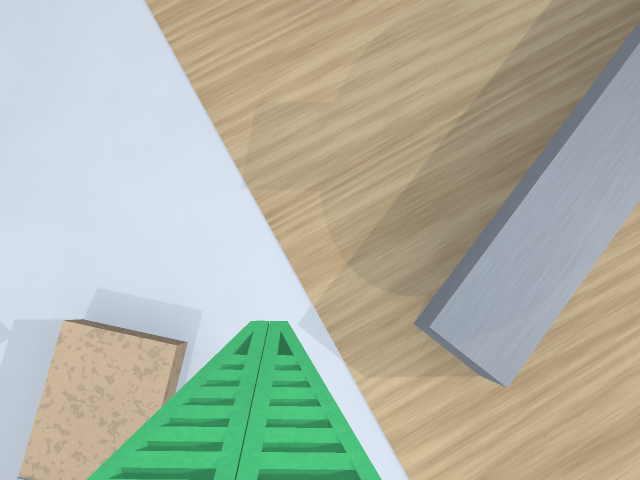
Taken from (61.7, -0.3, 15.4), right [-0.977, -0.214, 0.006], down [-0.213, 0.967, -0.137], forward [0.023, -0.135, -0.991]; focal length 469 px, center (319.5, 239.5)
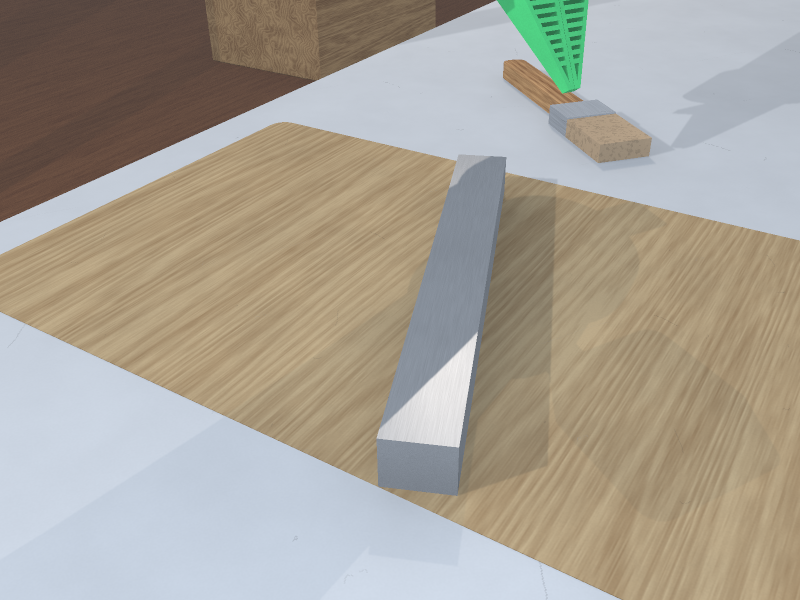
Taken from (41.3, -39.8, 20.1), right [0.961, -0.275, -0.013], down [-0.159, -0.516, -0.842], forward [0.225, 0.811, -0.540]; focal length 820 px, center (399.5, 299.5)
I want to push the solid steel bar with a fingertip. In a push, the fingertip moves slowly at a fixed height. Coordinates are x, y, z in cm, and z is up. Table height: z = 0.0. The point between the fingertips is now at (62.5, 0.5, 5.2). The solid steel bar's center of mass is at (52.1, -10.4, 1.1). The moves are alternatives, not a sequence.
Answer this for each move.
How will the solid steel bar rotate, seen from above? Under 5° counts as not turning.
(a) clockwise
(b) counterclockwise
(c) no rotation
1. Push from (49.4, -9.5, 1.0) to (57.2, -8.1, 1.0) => a
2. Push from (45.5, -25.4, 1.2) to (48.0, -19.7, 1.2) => c
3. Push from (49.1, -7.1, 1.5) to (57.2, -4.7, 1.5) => a
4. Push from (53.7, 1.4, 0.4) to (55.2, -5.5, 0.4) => a
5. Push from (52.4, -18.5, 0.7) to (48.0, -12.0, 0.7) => a
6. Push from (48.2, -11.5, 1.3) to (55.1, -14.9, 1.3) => b
